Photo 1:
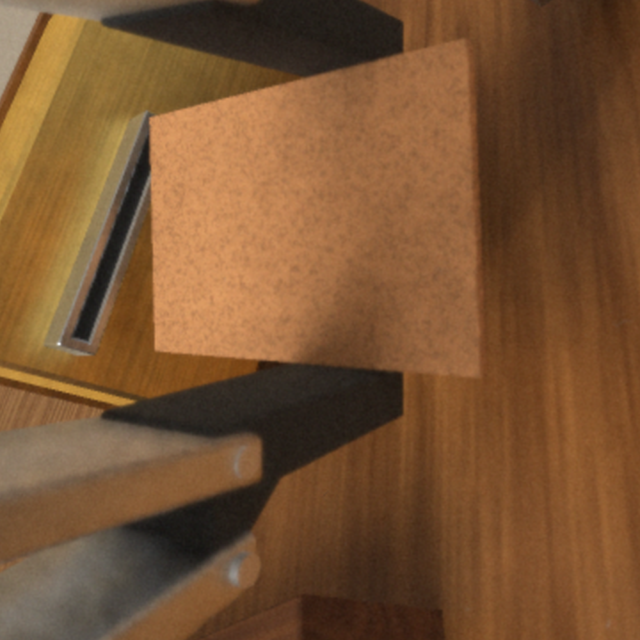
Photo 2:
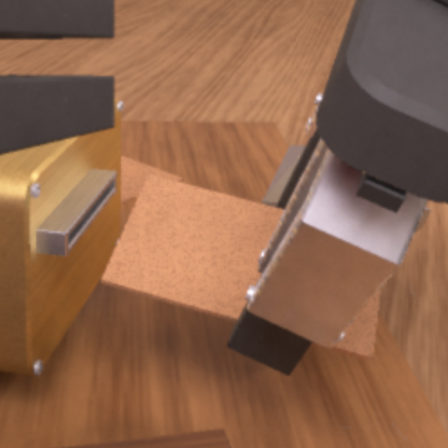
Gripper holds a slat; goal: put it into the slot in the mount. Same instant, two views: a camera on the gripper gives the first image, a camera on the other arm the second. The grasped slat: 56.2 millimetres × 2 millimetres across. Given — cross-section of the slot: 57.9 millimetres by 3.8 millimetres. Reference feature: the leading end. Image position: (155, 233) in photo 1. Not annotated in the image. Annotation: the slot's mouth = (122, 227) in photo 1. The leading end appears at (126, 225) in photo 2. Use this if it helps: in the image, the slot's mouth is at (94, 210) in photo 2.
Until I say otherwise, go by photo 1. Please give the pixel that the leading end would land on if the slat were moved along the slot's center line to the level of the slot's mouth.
(133, 239)

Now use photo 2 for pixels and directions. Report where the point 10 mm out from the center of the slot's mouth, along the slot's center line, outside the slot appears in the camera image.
(118, 213)

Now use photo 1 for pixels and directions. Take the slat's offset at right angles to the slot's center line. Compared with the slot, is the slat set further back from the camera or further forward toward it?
Further back

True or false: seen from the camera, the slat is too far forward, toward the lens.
False

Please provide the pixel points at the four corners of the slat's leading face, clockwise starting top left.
(149, 119), (156, 120), (162, 348), (154, 349)

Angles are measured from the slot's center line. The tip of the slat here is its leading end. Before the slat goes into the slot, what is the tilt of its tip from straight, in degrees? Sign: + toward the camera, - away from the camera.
+7°

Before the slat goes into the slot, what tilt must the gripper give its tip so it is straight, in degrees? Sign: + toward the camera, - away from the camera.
-7°

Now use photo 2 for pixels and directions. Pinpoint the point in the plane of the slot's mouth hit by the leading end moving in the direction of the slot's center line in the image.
(92, 221)

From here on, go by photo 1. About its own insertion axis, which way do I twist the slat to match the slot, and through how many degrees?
Clockwise, through 22 degrees.

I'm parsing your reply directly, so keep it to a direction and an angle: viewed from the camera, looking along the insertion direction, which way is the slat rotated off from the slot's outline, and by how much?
counterclockwise 22°

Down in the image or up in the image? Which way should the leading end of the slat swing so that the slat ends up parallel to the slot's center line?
down

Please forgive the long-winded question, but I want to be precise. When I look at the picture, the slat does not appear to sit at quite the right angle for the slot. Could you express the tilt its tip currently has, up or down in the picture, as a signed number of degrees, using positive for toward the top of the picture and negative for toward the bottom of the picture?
+6°

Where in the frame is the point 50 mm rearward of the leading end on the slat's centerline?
(291, 222)

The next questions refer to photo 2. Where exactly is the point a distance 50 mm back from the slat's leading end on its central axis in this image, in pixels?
(253, 260)

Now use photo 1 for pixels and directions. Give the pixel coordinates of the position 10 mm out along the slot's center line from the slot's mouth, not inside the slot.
(138, 222)

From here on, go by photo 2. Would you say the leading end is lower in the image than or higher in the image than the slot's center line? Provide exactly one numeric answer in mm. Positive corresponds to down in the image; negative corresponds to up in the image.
4.1

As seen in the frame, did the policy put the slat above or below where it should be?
Below
